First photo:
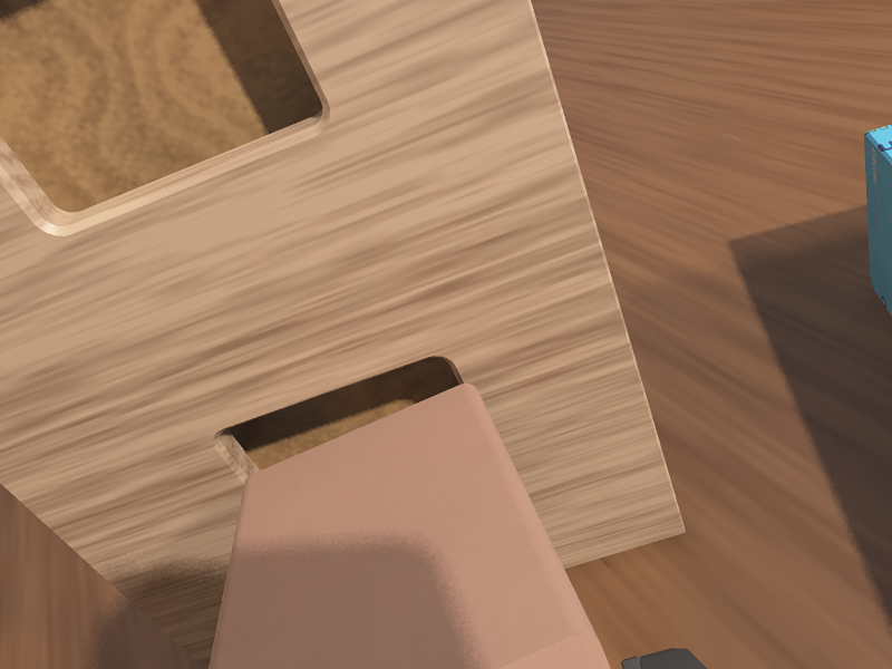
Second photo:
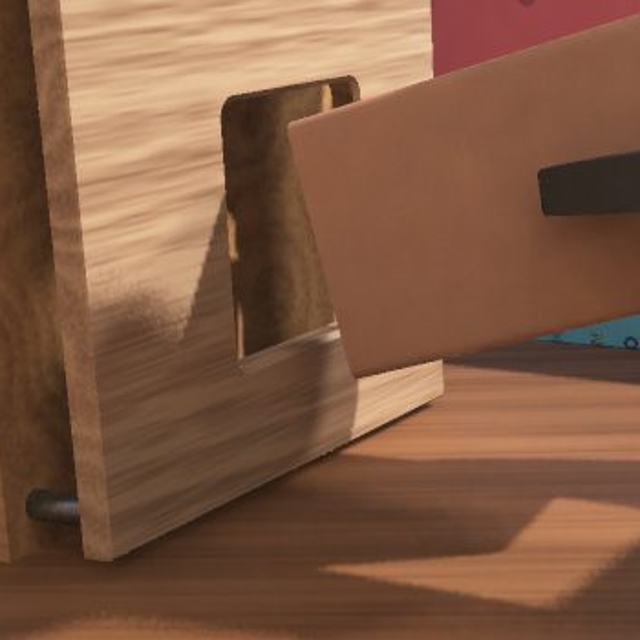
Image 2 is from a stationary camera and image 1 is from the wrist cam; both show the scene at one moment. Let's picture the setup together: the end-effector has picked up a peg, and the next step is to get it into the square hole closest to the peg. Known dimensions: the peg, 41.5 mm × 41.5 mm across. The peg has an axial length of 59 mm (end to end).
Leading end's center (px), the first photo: (405, 526)
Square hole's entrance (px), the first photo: (377, 478)
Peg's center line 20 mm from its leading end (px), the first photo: (418, 602)
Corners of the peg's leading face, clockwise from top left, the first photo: (239, 479), (473, 379), (552, 567), (344, 658)
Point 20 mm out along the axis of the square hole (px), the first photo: (377, 570)
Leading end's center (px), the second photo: (363, 238)
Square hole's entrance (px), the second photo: (301, 220)
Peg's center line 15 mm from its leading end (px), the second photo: (447, 216)
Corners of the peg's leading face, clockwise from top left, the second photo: (284, 123), (373, 109), (431, 338), (352, 381)
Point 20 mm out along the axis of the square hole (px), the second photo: (407, 221)
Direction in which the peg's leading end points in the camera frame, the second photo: [-0.87, 0.16, 0.47]
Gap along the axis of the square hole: 10 mm
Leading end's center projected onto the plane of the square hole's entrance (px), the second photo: (313, 237)
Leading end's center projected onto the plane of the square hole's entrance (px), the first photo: (403, 484)

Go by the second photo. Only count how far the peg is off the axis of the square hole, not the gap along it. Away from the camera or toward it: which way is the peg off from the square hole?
away

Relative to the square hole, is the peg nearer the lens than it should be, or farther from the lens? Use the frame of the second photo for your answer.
Farther

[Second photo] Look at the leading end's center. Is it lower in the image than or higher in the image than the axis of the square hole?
Lower

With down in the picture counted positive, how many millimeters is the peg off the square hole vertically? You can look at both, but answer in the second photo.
3 mm

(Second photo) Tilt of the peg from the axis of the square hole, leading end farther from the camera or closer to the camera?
Closer

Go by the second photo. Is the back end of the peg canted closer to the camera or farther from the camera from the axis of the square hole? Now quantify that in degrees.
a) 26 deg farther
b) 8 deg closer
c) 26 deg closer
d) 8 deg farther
d

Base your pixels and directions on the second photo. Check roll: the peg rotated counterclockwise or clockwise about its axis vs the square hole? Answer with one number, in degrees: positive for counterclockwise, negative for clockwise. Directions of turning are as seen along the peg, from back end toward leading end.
-1

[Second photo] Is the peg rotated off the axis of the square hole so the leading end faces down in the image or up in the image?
Down

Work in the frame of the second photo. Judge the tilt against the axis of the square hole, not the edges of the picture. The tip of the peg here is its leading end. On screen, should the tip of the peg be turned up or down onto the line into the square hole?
up
